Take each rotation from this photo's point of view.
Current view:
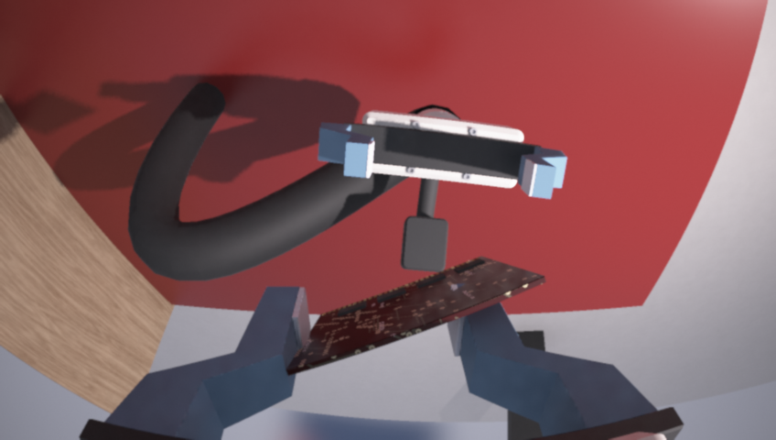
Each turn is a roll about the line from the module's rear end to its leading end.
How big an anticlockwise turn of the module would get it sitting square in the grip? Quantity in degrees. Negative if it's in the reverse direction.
-19

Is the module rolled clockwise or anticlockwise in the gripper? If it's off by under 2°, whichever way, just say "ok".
Anticlockwise
